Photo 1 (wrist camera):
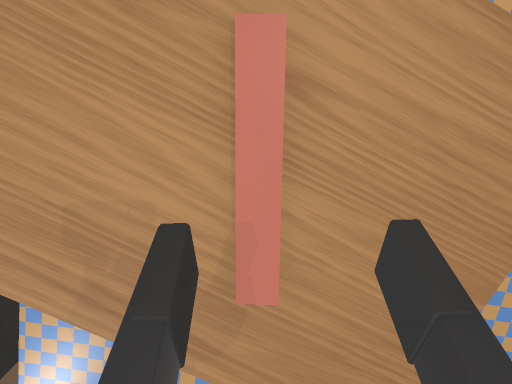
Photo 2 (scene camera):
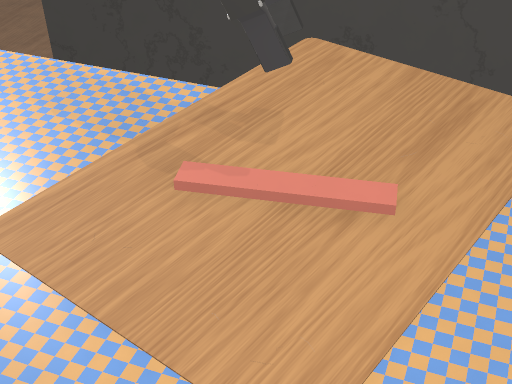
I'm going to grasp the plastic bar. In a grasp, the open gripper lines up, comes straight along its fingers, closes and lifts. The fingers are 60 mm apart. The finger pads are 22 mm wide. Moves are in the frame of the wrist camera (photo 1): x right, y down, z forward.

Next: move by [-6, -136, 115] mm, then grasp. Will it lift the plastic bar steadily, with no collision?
No.

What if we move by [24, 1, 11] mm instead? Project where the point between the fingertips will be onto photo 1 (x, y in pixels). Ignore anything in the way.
[353, 246]

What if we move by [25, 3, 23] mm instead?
[345, 247]

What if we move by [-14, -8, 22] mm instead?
[246, 217]

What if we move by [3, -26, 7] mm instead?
[296, 168]

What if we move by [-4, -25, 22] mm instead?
[271, 174]

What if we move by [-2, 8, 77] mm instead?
[270, 239]

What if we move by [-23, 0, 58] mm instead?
[230, 228]
